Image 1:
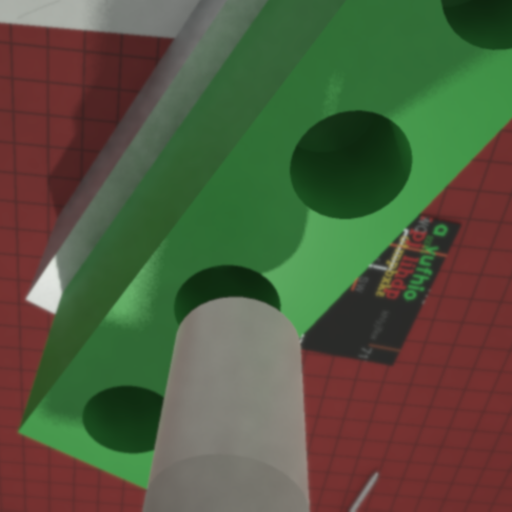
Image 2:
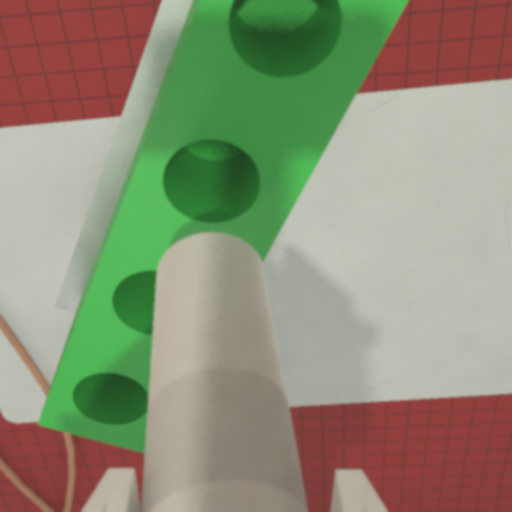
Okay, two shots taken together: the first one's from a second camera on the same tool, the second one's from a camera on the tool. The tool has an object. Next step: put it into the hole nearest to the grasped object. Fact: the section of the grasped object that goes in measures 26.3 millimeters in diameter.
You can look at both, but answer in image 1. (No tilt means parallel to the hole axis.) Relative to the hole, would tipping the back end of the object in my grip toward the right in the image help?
Yes
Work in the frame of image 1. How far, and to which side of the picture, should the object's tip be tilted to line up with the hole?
4.4° to the left
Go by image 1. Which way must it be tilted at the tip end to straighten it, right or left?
left
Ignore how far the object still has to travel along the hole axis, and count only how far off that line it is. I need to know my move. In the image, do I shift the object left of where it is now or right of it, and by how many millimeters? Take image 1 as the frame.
Left of it, 2.0 mm
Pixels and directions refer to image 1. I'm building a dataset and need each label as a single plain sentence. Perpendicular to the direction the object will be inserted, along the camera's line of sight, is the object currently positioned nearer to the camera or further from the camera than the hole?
It is positioned nearer to the camera.
